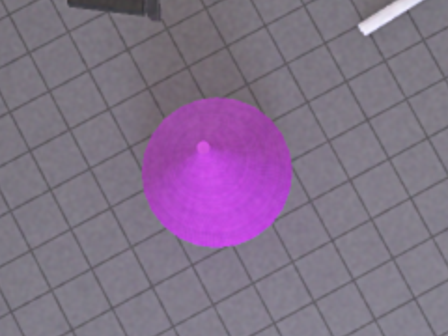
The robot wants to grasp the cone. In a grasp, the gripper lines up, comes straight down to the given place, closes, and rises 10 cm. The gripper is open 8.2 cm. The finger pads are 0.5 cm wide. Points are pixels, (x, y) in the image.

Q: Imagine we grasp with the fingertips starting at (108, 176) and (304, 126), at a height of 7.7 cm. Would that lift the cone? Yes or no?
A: Yes
